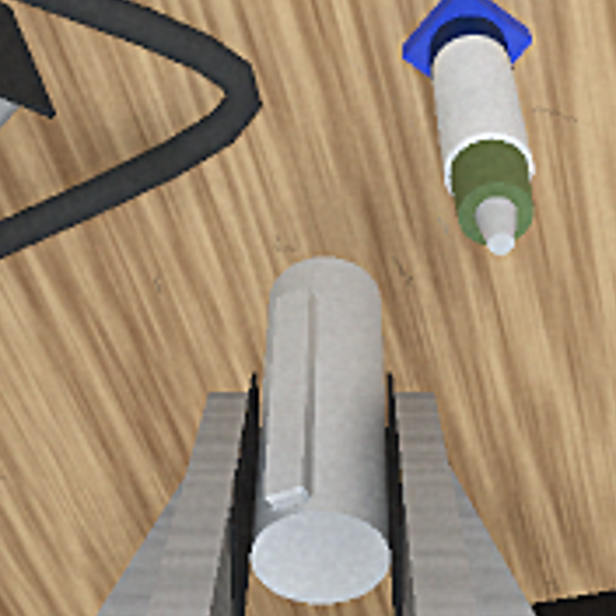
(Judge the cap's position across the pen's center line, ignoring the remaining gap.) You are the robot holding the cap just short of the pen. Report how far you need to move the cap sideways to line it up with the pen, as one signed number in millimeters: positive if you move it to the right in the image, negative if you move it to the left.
+25.0 mm

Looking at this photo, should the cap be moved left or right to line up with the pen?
It should be moved right.

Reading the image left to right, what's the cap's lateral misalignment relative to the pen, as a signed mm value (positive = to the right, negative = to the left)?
-25.0 mm

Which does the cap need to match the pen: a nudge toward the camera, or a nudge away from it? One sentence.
It needs a nudge toward the camera.

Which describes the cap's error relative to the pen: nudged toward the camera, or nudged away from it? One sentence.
It's nudged away from the camera.

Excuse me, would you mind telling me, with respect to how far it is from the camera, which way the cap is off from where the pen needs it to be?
Too far from the camera
